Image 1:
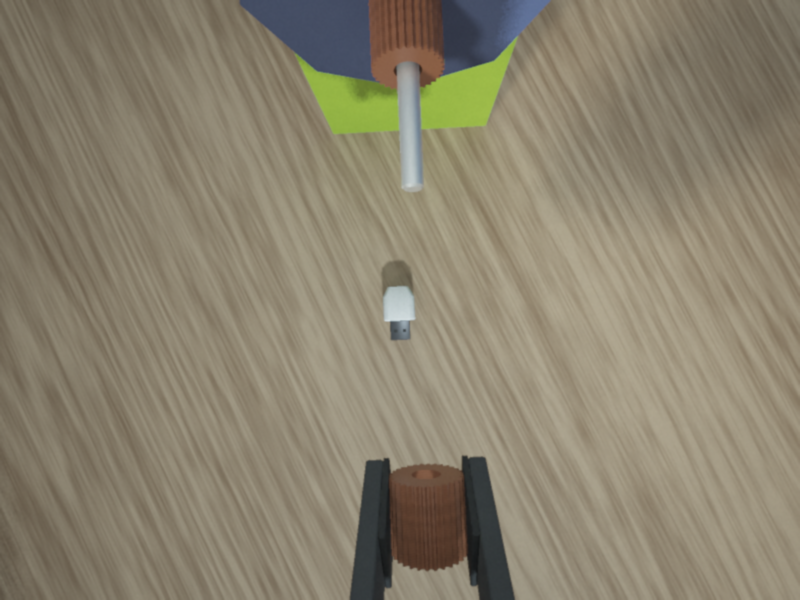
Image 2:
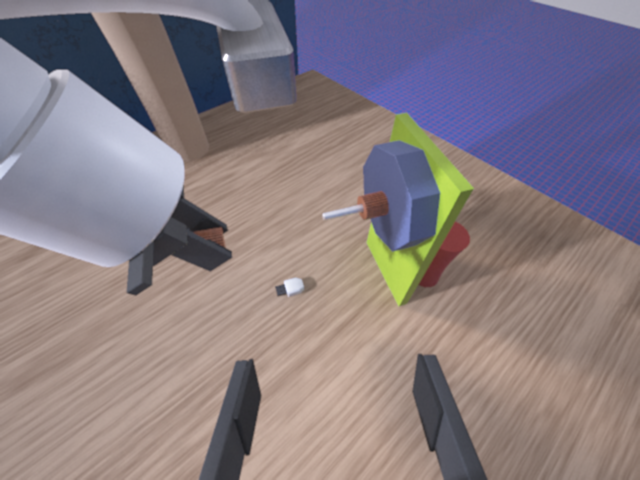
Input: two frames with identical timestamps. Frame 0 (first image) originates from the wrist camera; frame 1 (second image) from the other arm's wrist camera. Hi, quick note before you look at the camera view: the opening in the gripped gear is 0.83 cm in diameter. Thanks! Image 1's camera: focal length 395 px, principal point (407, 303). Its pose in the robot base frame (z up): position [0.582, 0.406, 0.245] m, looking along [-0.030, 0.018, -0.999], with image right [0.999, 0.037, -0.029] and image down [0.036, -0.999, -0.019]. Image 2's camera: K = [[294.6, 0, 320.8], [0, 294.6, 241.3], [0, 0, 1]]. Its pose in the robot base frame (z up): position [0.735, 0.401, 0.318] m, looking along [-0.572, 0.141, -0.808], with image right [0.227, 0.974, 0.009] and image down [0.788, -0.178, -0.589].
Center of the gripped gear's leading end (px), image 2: (224, 240)
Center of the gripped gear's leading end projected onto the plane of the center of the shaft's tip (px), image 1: (414, 188)
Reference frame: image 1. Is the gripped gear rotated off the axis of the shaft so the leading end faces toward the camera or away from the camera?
Away
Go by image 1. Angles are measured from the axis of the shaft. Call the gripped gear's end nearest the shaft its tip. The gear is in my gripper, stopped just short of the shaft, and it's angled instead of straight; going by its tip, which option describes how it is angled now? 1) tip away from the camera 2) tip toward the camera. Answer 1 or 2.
1
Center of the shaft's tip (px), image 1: (413, 189)
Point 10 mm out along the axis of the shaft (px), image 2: (311, 220)
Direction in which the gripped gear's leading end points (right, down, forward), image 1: [-0.04, -0.99, 0.11]
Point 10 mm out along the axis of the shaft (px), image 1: (414, 223)
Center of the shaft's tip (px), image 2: (323, 217)
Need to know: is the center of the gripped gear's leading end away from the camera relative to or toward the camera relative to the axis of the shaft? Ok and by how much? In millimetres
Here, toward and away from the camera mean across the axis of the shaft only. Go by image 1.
0.2 mm toward
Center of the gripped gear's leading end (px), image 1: (426, 474)
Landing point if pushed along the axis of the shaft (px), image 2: (323, 217)
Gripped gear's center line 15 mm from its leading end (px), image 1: (428, 530)
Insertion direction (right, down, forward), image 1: [-0.04, -1.00, 0.02]
